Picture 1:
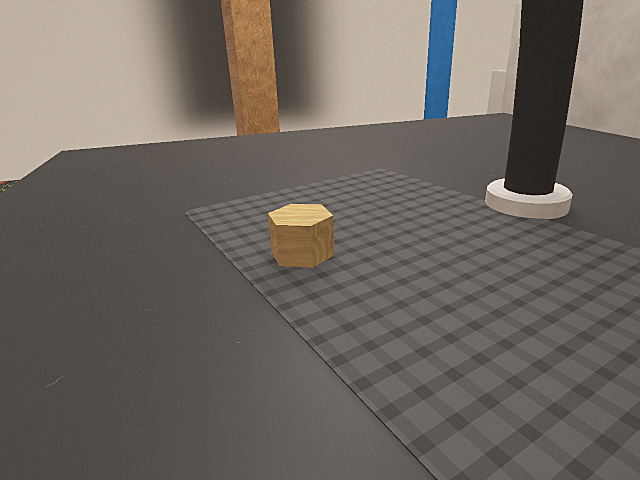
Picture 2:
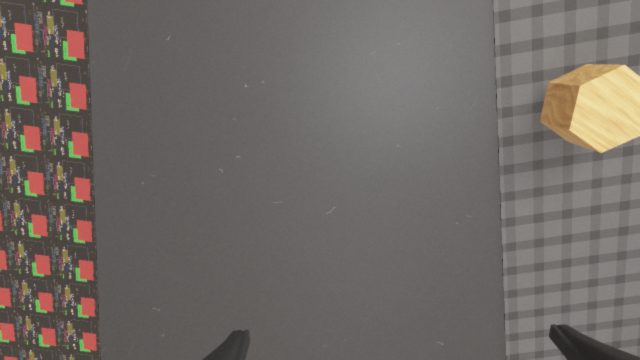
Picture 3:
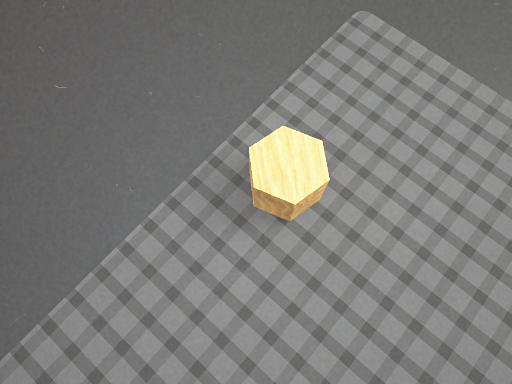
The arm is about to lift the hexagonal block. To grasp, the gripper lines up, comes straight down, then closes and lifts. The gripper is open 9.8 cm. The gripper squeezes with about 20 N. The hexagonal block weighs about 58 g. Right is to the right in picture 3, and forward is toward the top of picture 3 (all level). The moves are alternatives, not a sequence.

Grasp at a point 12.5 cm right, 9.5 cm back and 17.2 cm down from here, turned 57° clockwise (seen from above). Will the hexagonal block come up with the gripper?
No

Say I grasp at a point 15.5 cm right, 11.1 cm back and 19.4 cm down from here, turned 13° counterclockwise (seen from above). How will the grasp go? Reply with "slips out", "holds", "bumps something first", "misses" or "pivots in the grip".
holds

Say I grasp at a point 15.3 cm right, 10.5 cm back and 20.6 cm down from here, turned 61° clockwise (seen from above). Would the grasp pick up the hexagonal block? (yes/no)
yes

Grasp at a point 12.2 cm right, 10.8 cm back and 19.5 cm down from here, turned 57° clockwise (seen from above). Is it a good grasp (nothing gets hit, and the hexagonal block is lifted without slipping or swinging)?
No

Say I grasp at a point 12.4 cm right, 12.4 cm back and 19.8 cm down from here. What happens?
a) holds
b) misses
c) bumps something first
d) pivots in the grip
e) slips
e

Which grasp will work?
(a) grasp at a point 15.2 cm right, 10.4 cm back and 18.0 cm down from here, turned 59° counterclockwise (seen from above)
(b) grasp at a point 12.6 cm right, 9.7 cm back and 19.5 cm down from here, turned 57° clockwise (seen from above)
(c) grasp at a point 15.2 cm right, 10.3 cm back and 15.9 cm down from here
(a)
